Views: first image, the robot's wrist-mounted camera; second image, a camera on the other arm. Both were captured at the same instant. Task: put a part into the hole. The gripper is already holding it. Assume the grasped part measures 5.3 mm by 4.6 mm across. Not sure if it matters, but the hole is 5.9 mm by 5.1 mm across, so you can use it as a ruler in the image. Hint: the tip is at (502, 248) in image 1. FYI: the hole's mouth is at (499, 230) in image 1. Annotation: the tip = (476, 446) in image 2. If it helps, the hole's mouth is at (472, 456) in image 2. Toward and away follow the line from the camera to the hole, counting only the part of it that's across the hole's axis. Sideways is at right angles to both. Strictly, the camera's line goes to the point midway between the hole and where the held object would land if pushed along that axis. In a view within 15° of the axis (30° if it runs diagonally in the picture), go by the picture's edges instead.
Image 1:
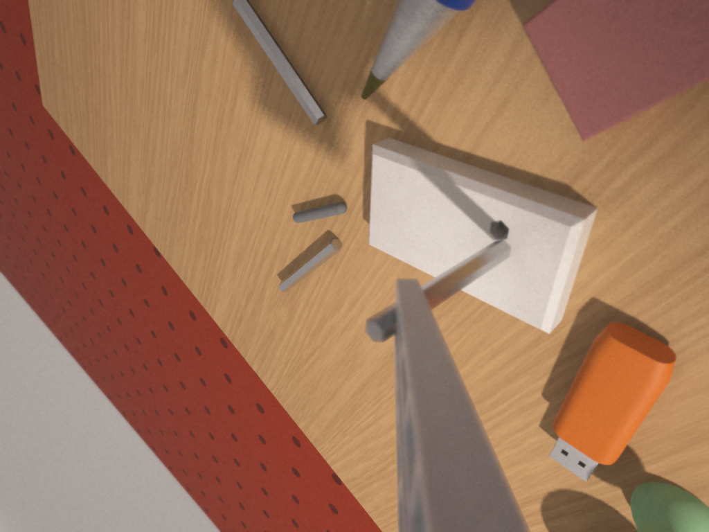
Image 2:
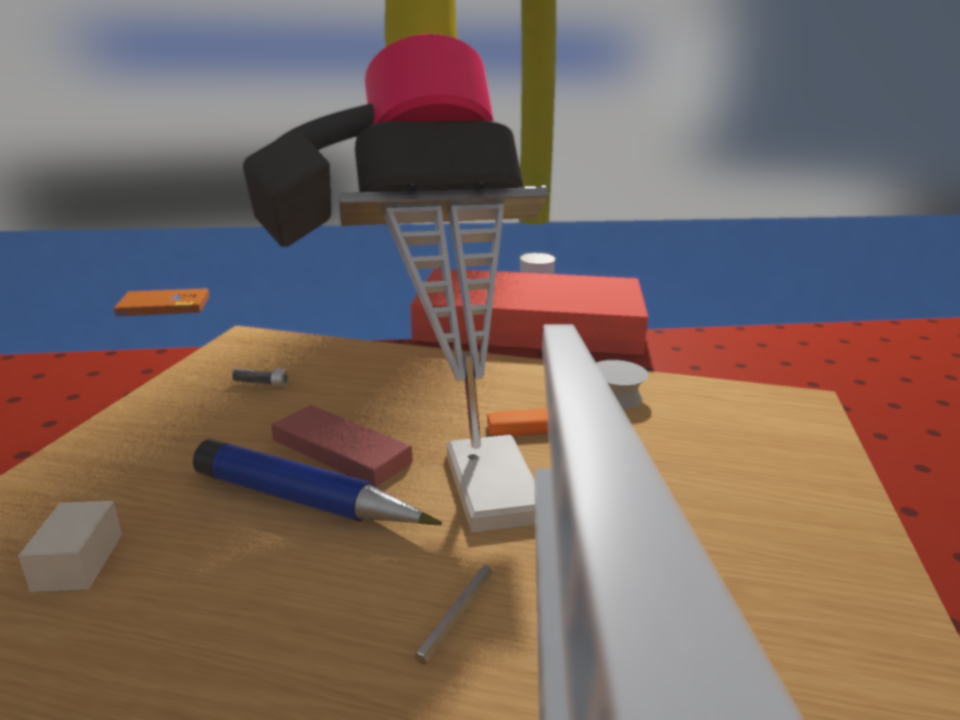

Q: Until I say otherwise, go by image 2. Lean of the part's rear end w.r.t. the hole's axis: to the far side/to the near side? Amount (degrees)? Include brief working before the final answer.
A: Tip at (476, 446)
50 mm back along its center line: (467, 355)
If it were straight, that would be at (477, 353)
The difference has a component of 1.0 px to the near side
At about 0.87 px/mm, that's 1.0 / 0.87 = 1.1 mm
Its rear end leans asin(1.1 / 50) = 1° that way, so its tip points to the far side
So: near side, 1 degree
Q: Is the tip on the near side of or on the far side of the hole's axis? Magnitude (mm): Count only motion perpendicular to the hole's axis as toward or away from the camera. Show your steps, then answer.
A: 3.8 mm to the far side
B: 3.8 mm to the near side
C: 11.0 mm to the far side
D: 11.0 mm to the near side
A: Image 2: tip at (476, 446), hole at (472, 456)
Image 1: tip at (502, 248), hole at (499, 230)
Let g be the gap along the axis, d the offset away from image 2's camera, and s the offset to the right in image 2
s ≈ 1.7 mm
In image 2 it looks 4.9 mm out along the axis: 0.85 g + 0.53 d = 4.9
In image 1 it looks 4.2 mm across the axis (down is positive): 0.92 d + 0.4 s = 4.2
Solving: g = 3.4 mm, d = 3.8 mm
So: A
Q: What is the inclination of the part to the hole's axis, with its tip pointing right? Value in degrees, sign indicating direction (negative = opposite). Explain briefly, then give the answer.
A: Tip at (476, 446)
50 mm back along its center line: (467, 355)
If it were straight, that would be at (477, 353)
The difference has a component of 10.0 px left
At about 2.16 px/mm, that's 10.0 / 2.16 = 4.6 mm
Its rear end leans asin(4.6 / 50) = 5° that way, so its tip points right
So: 5
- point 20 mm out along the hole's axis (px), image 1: (455, 262)
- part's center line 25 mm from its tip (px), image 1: (447, 284)
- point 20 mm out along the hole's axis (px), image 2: (473, 421)
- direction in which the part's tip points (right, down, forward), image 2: [0.08, 0.90, 0.43]
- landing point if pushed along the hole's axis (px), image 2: (476, 452)
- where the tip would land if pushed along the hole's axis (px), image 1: (509, 243)
